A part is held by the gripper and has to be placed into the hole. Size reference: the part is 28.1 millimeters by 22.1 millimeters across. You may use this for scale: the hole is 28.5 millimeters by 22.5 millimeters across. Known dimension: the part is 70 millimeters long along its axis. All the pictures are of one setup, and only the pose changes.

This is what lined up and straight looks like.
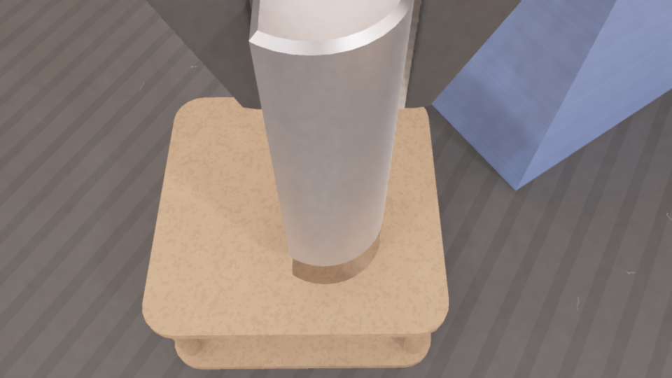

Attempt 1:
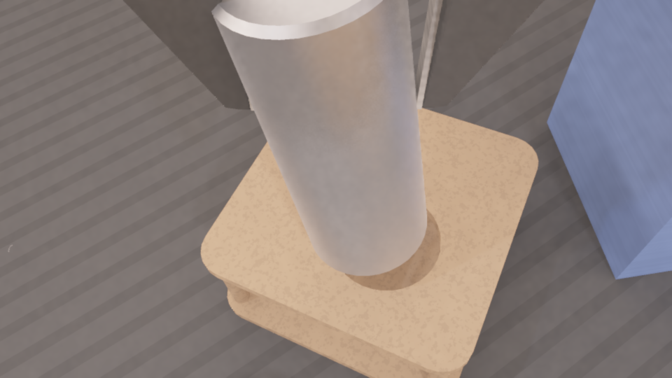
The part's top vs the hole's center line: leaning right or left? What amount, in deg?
7° left
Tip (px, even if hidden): (367, 224)
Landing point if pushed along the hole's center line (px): (368, 248)
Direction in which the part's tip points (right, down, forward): [0.18, 0.57, 0.81]
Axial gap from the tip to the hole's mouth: 12.9 mm
